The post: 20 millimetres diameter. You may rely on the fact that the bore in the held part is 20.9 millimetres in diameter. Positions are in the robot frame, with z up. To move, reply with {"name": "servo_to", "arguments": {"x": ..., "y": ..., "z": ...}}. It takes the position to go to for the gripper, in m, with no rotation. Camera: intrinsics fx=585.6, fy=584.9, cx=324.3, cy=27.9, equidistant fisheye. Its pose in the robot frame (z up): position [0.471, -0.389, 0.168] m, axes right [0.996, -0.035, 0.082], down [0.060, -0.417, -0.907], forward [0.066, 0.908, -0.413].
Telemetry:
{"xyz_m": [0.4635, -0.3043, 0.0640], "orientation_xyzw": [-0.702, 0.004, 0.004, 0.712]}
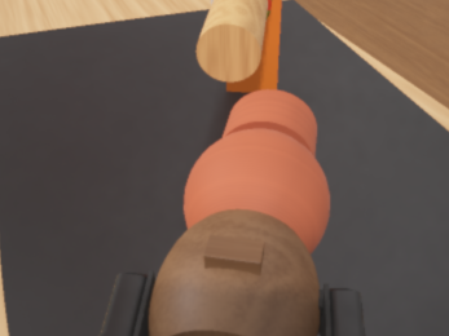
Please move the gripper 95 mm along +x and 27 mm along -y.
{"name": "servo_to", "arguments": {"x": 0.5585, "y": -0.3313, "z": 0.0640}}
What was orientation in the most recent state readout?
[-0.702, 0.004, 0.004, 0.712]
